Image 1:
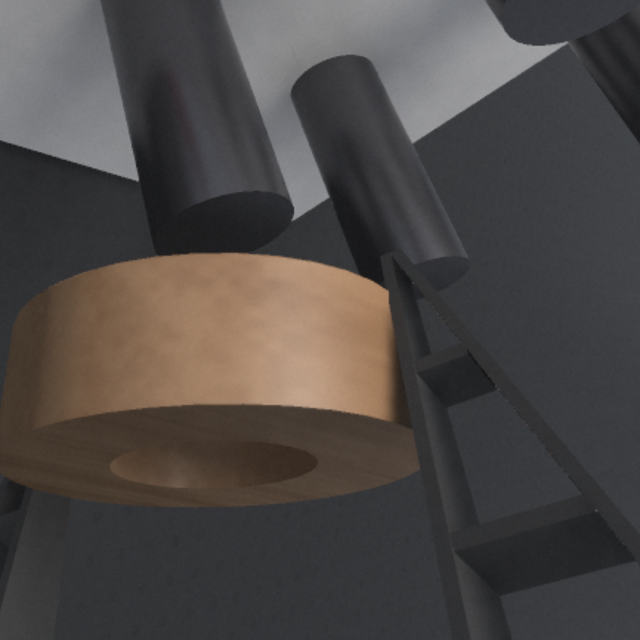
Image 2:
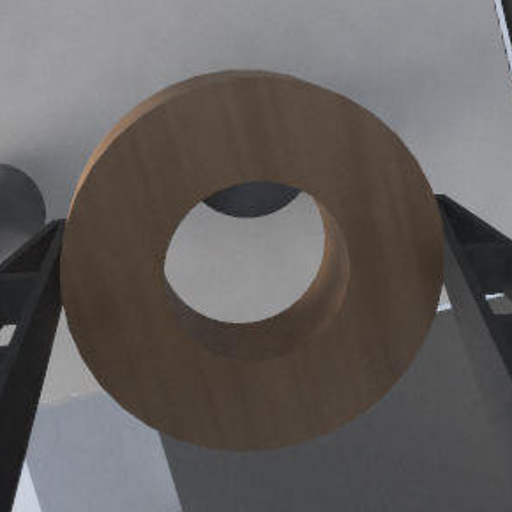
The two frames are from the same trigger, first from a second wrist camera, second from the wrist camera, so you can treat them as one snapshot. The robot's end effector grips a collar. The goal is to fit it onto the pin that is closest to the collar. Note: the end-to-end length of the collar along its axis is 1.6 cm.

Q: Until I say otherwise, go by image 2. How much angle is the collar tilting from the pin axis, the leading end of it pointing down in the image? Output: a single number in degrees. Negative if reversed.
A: -7

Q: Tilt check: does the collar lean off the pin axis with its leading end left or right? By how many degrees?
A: 11 deg left

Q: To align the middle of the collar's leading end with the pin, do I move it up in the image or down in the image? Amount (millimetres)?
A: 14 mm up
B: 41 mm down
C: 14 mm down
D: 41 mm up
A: A

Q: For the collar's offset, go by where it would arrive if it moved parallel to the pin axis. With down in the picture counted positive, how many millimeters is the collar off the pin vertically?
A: 14 mm
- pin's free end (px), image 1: (224, 230)
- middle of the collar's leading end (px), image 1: (212, 338)
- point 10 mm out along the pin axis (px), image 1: (240, 283)
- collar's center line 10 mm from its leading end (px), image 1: (213, 413)
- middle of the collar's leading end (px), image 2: (242, 244)
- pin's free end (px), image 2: (246, 149)
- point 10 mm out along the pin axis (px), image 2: (242, 150)
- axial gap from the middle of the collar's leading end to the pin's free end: 22 mm
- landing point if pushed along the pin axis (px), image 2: (250, 228)
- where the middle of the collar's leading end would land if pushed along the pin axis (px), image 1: (179, 205)
